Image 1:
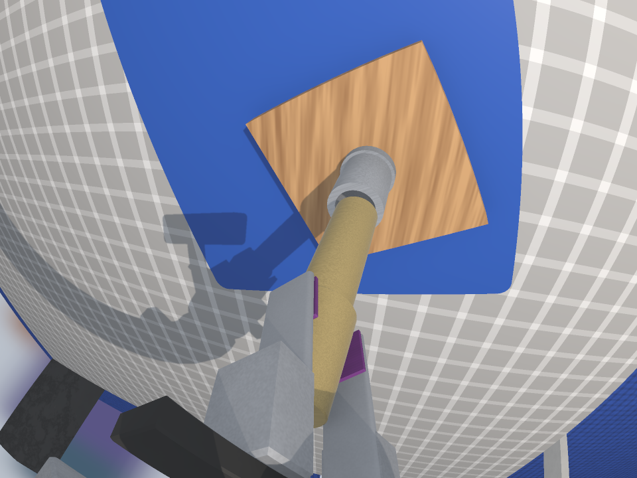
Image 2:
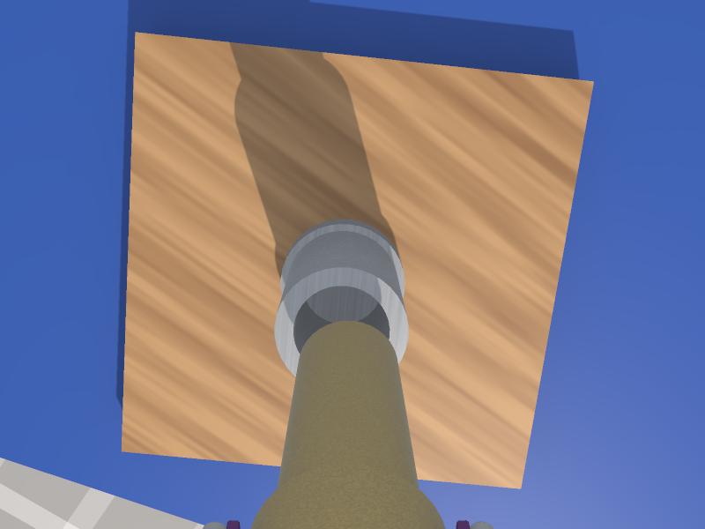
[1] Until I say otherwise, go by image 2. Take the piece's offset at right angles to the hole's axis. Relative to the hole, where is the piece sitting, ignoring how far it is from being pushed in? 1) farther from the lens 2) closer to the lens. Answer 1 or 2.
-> 1
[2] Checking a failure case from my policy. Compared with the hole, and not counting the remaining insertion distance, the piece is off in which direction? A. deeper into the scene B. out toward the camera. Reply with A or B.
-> A
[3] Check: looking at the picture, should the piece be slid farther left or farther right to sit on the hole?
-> Farther left
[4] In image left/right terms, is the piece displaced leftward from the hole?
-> No
